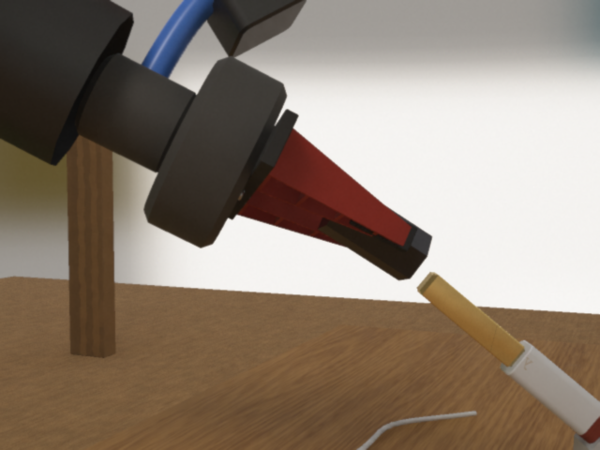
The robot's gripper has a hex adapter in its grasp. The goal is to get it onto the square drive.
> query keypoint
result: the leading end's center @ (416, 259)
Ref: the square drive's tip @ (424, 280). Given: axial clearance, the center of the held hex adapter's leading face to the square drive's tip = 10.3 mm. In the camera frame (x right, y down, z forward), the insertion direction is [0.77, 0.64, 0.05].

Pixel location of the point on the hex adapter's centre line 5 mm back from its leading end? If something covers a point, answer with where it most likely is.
(407, 253)
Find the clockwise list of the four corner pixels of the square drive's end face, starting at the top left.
(429, 271), (434, 273), (419, 290), (415, 287)
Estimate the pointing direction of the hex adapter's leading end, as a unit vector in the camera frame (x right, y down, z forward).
[0.83, 0.53, 0.15]
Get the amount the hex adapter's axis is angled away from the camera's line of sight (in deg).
73°
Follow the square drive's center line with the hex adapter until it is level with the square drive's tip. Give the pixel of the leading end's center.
(432, 272)
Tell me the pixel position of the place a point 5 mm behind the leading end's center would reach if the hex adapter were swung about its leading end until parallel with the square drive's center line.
(408, 252)
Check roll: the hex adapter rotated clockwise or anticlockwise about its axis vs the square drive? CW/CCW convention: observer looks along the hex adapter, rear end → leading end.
anticlockwise
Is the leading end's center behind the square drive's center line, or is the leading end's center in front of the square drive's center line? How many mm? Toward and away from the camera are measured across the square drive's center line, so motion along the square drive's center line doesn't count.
in front, 1.2 mm
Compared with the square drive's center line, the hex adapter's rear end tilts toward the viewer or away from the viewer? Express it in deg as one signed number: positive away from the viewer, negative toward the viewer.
-6
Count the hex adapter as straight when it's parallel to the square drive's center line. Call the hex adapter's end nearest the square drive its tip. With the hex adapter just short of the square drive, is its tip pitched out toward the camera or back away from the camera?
Back away from the camera
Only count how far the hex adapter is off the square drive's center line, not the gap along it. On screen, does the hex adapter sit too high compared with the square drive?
Yes
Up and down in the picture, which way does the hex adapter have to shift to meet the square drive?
Down
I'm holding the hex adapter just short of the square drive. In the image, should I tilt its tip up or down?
Down
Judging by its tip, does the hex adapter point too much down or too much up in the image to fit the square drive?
up
